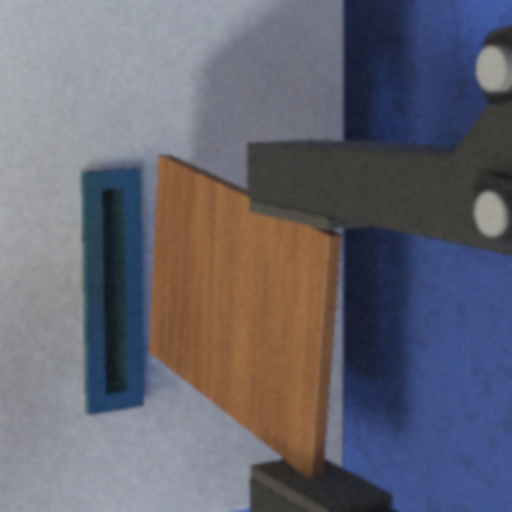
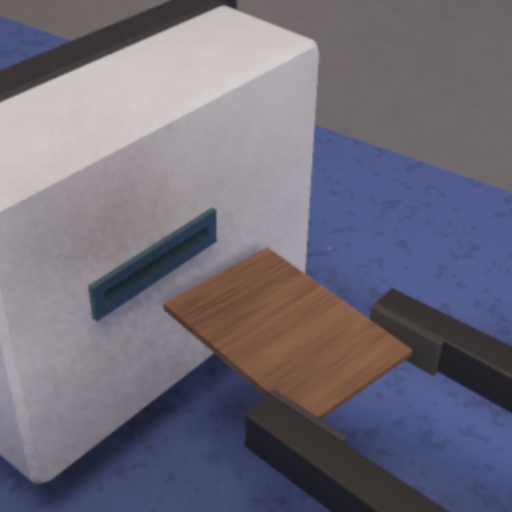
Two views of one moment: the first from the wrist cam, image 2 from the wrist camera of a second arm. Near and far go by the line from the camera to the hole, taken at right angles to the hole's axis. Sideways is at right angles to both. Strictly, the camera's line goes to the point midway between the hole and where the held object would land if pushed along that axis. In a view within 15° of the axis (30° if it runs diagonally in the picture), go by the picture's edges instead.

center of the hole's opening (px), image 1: (114, 291)
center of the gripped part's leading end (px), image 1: (159, 254)
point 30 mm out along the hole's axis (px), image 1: (188, 323)
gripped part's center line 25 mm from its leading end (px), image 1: (227, 297)
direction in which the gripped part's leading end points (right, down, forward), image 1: [-0.48, -0.20, 0.85]
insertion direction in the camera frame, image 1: [-0.48, -0.07, 0.88]
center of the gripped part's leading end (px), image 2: (217, 277)
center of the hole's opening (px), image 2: (159, 263)
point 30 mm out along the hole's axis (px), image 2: (243, 313)
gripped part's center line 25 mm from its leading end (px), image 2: (280, 325)
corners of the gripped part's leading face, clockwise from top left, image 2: (162, 303), (267, 246), (266, 253), (163, 309)
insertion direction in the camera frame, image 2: [-0.77, -0.42, 0.48]
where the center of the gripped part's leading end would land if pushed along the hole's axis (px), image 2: (182, 256)
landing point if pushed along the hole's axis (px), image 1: (128, 243)
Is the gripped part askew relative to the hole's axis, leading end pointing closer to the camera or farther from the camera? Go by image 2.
farther
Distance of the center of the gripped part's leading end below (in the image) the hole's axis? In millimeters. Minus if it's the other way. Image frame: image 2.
-4.7
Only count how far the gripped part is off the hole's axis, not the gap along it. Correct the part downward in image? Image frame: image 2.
Yes
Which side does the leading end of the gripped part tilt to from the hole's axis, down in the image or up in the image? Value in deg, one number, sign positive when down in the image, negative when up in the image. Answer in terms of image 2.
-6
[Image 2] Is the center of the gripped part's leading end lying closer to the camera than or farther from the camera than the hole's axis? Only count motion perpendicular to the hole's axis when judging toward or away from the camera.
farther
